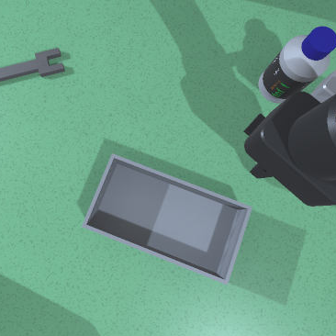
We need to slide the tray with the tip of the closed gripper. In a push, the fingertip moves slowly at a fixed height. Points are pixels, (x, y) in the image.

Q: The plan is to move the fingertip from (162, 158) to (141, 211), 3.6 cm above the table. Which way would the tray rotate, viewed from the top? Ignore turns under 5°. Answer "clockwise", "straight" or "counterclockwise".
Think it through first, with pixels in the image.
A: In the image, it goes mostly down.
The center of mass is at (166, 216).
The push's line passes left of the center of mass.
Pushing down, left of the center of mass, turns it counterclockwise.
Answer: counterclockwise
